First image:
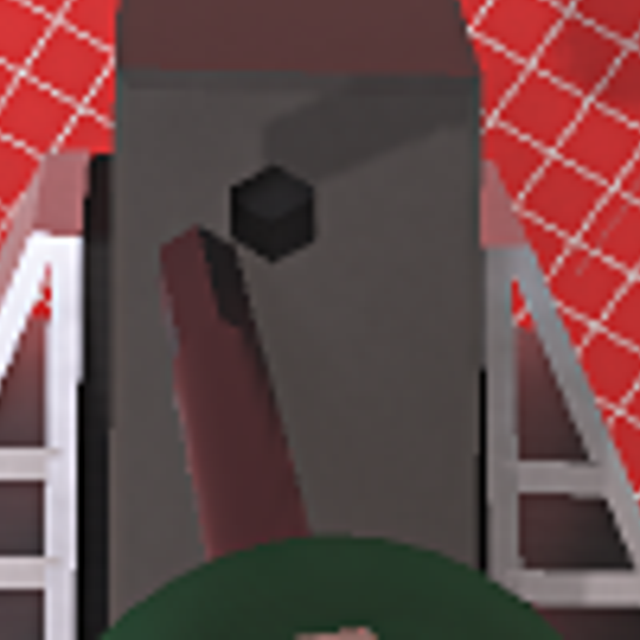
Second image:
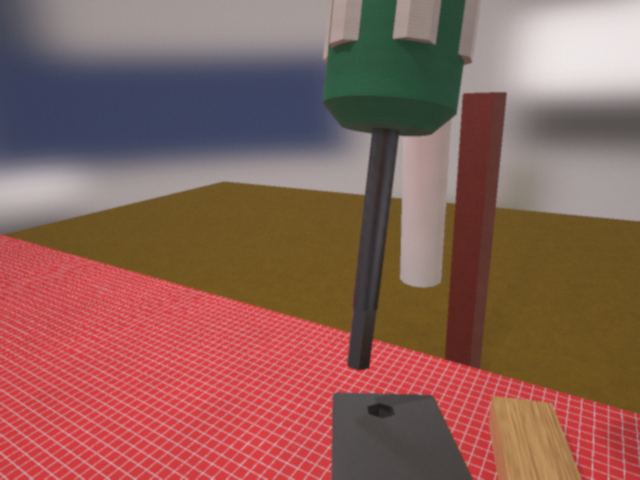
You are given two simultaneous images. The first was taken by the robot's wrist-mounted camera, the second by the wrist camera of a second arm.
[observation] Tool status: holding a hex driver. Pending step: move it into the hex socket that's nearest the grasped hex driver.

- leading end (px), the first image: (196, 266)
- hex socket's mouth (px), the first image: (273, 214)
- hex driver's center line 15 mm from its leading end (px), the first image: (233, 430)
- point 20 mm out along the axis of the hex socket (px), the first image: (292, 412)
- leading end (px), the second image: (357, 366)
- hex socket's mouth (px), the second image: (380, 410)
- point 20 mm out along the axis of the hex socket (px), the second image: (384, 291)
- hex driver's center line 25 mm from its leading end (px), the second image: (376, 213)
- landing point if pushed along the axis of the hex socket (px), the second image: (356, 408)
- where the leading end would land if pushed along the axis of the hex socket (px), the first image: (194, 201)

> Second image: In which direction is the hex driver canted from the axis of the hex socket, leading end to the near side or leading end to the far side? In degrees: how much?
0.4 degrees to the far side

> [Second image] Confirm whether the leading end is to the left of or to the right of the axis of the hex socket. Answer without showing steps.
left

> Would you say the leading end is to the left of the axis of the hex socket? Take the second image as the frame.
yes

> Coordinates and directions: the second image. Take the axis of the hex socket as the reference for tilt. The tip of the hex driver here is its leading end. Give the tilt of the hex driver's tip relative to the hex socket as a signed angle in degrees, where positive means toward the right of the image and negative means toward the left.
-5.2°

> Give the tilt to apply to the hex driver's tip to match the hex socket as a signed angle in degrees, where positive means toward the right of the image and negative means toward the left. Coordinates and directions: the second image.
+5.2°
